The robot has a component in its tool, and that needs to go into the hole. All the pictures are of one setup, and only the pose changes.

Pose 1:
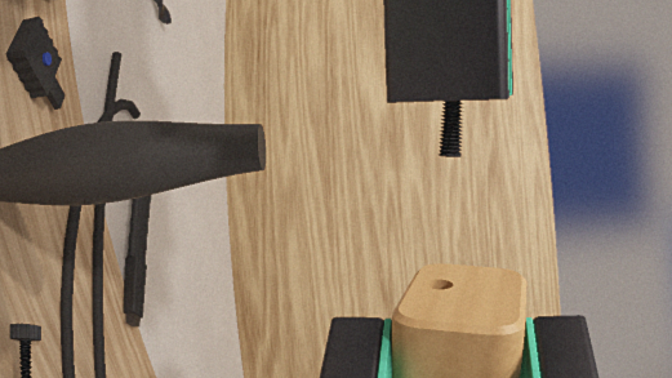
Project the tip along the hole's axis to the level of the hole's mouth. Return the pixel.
(444, 284)

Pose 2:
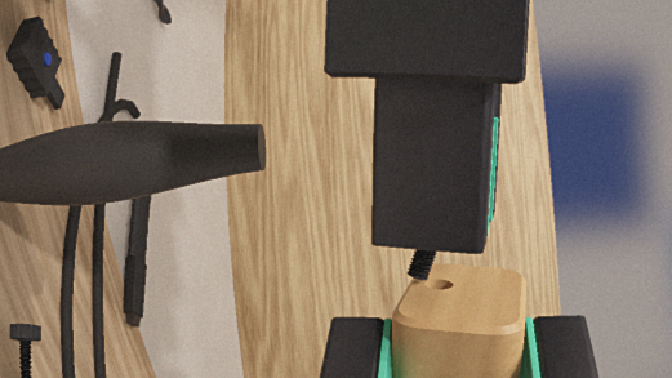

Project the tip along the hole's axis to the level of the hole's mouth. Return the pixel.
(416, 283)

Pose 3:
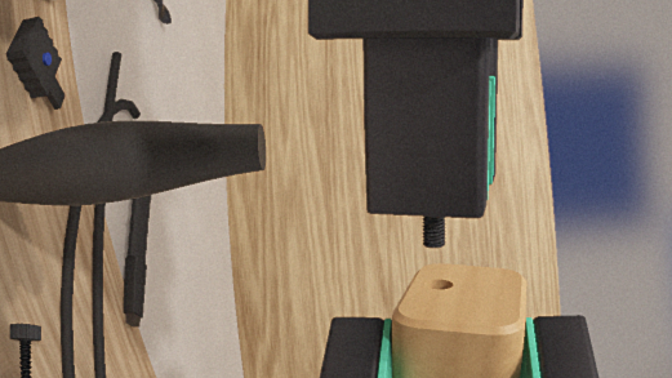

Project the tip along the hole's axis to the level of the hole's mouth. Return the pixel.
(432, 283)

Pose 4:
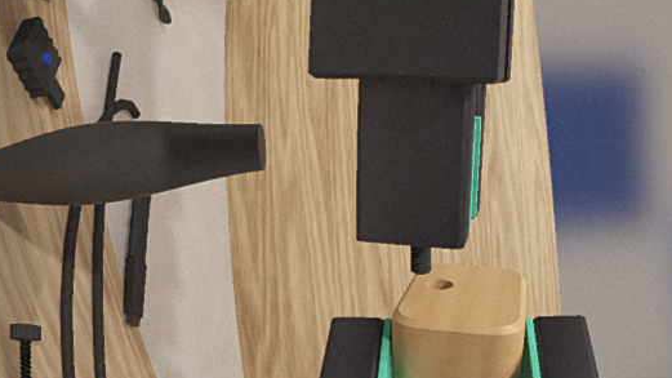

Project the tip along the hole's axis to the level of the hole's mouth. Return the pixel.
(420, 272)

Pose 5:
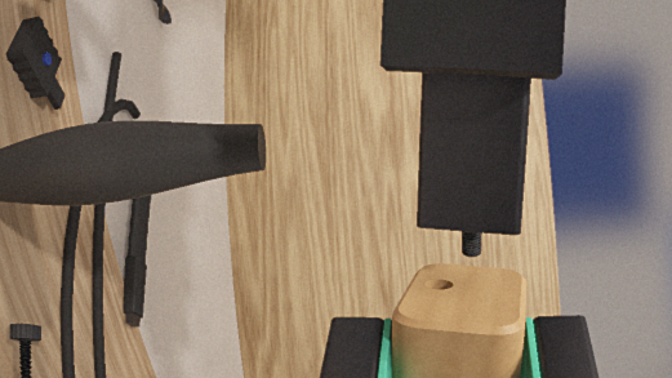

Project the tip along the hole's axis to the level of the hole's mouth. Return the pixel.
(471, 261)

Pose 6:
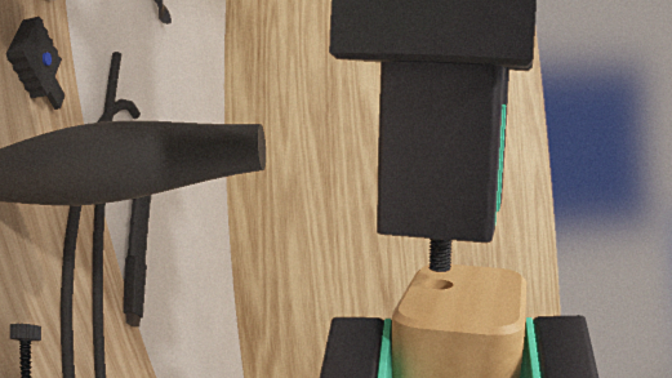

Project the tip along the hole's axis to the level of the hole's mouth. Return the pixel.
(439, 284)

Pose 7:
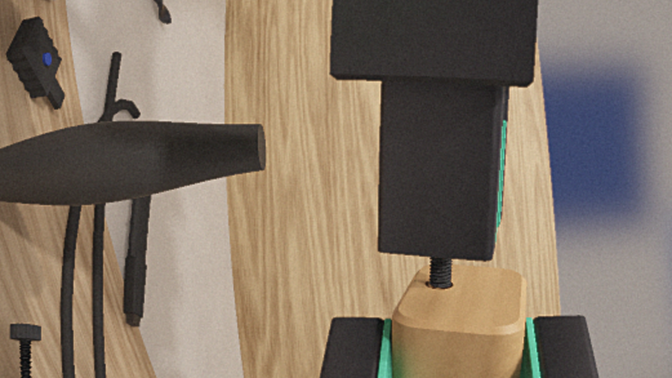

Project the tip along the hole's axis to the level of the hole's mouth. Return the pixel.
(440, 284)

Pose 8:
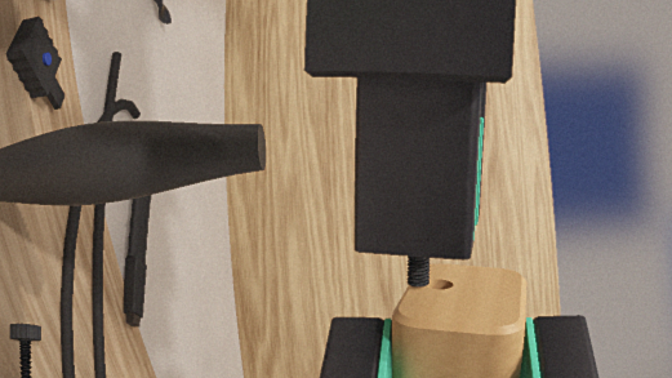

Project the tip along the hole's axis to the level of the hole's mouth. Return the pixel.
(418, 286)
